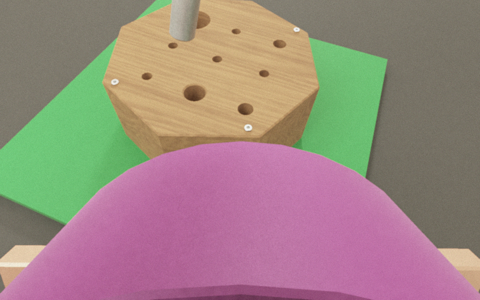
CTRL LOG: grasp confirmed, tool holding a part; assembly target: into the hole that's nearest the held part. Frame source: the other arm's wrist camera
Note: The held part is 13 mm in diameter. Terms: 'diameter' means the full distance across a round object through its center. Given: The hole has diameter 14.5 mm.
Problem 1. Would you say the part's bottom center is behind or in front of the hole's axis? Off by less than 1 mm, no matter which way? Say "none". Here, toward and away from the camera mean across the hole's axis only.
in front
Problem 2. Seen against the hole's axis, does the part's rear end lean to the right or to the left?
right
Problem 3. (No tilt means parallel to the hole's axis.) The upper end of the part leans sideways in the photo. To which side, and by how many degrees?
Right, 14°
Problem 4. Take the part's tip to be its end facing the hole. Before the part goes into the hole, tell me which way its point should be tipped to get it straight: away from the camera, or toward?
Away
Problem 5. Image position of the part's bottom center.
[181, 36]
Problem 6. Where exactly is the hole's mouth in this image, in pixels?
[194, 92]
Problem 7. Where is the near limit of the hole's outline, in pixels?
[195, 100]
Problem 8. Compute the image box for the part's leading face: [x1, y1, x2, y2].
[171, 31, 192, 41]
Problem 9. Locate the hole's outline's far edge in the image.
[193, 84]
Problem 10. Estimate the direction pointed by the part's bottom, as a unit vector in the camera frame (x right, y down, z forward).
[-0.25, 0.66, 0.71]
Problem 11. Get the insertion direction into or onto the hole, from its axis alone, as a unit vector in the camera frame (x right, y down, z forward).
[-0.04, 0.55, 0.83]
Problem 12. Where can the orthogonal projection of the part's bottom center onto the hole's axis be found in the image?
[187, 30]
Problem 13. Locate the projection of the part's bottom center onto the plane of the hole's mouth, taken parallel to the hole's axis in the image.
[190, 97]
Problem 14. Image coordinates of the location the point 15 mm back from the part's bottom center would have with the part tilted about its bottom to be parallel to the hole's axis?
[178, 8]
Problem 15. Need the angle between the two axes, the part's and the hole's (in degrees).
15°
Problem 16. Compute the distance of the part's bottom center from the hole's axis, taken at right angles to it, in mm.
5.3 mm
